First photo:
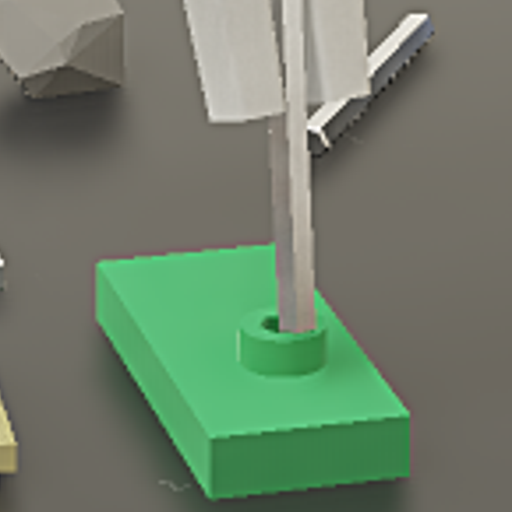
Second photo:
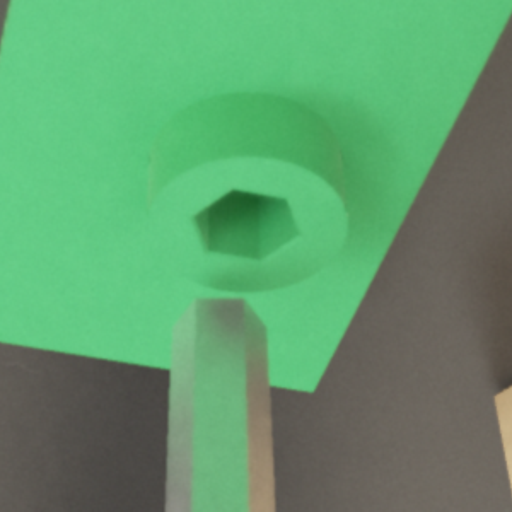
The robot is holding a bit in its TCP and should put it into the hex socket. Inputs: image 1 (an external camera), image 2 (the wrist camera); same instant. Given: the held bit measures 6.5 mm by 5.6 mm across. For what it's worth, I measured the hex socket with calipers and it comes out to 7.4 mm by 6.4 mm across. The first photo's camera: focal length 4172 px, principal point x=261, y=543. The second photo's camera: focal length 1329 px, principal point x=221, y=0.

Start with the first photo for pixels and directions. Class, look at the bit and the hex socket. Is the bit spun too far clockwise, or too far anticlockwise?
anticlockwise

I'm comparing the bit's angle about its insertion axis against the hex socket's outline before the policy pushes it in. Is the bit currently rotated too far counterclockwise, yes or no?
Yes.

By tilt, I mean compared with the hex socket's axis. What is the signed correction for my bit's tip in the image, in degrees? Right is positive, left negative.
-3°

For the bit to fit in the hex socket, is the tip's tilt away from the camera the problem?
No

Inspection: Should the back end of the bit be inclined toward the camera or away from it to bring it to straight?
The back end should be inclined 5° toward the camera.

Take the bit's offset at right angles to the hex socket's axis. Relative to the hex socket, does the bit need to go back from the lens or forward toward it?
Back from the lens, 7 mm.

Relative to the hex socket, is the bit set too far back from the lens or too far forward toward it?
Too far forward toward the lens, 7 mm.

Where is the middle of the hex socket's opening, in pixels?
x=283, y=323

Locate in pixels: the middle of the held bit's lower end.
x=297, y=328

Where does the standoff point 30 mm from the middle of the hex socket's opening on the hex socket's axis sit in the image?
x=284, y=141

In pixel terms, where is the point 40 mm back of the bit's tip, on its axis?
x=285, y=73

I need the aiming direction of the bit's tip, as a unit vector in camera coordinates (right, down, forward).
[0.05, 0.93, 0.36]

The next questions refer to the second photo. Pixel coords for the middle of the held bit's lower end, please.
x=219, y=323

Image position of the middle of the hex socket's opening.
x=246, y=228

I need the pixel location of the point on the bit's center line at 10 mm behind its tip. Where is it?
x=220, y=442

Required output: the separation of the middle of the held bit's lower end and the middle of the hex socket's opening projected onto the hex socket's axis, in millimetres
2 mm

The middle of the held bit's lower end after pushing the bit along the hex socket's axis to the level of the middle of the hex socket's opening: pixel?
x=219, y=296

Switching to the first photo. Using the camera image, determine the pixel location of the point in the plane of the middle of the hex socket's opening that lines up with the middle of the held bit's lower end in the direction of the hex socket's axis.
x=297, y=342
